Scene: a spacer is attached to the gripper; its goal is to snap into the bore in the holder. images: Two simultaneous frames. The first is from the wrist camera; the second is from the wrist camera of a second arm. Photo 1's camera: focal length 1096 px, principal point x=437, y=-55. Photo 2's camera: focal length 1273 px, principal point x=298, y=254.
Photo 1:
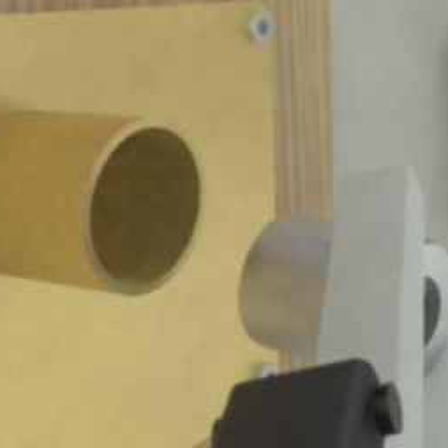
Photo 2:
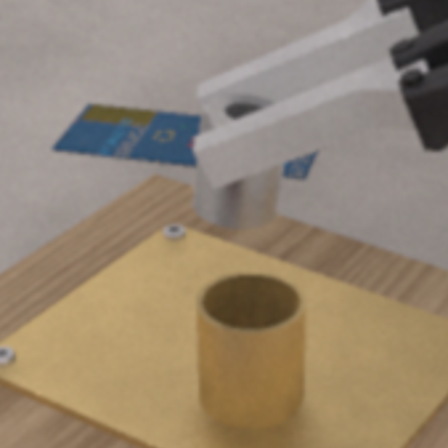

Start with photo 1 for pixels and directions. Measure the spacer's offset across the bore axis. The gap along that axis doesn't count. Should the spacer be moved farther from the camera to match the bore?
No

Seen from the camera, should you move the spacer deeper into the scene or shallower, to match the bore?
Shallower

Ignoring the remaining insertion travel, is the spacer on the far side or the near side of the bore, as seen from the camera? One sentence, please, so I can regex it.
It is on the far side.

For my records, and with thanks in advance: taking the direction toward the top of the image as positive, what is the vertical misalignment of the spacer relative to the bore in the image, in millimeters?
-7.8 mm

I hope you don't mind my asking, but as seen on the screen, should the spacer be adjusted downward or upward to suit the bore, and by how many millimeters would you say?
Upward, 7.8 mm

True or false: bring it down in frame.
False

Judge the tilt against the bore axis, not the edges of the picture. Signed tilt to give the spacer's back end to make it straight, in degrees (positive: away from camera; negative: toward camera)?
+5°

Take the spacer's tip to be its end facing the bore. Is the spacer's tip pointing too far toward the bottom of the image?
No

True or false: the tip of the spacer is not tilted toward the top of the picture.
False
